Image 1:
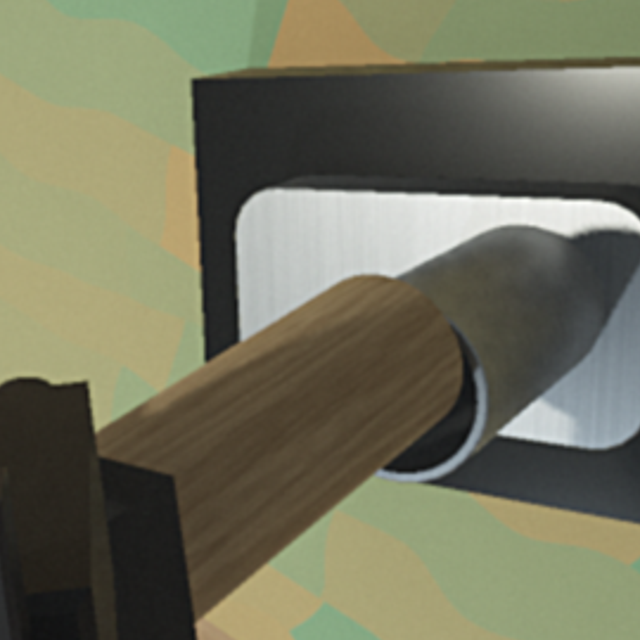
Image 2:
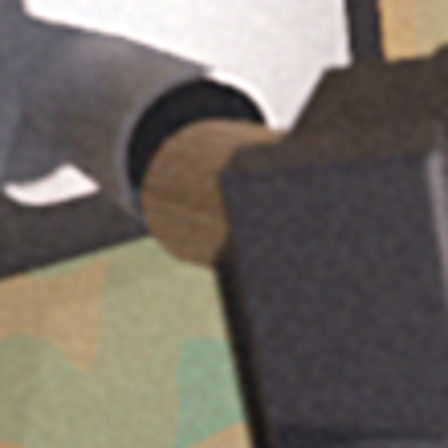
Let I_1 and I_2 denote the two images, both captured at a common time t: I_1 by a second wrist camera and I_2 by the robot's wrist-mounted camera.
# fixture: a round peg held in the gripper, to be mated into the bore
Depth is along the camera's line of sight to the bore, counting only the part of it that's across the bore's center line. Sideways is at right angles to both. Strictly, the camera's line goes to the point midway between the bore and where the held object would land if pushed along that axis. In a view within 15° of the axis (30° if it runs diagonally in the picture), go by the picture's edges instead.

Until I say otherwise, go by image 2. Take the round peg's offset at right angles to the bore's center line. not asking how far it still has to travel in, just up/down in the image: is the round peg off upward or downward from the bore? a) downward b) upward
a
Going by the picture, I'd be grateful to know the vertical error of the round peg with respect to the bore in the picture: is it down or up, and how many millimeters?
Down, 6.5 mm
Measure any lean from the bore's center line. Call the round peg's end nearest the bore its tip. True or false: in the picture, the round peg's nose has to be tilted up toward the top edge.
True
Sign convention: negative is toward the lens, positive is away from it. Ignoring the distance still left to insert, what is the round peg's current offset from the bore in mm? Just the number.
5.2
